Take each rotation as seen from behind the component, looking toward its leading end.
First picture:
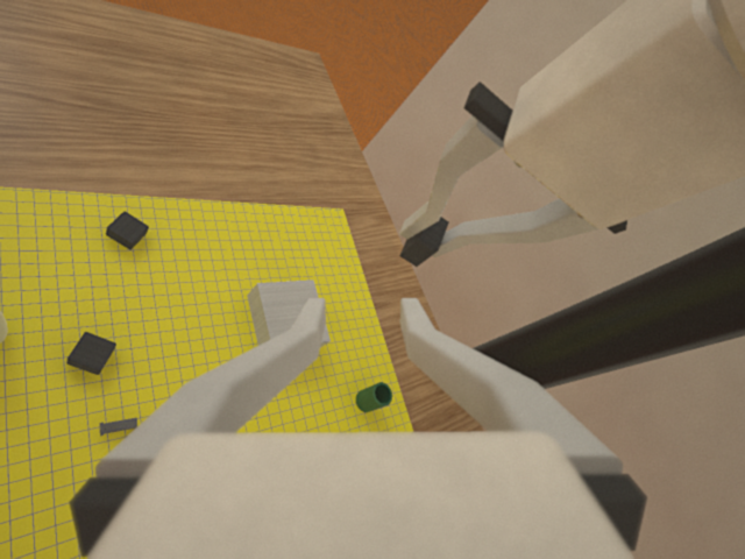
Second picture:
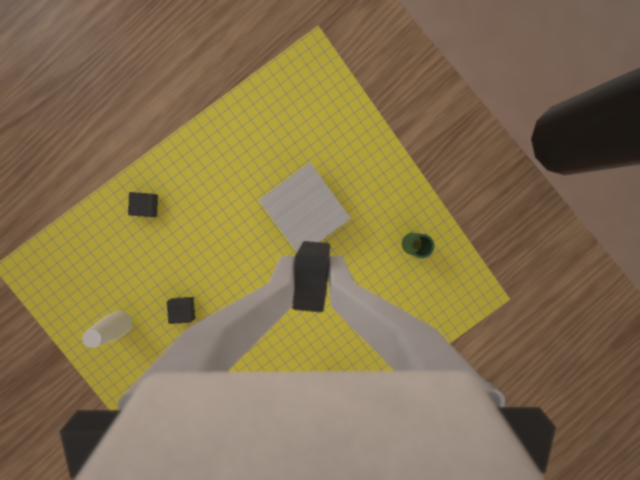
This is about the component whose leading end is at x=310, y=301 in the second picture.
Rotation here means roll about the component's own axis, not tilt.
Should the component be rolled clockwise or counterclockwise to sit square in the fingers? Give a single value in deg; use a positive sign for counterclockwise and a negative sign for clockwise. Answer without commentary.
5.7
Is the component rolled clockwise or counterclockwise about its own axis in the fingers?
clockwise
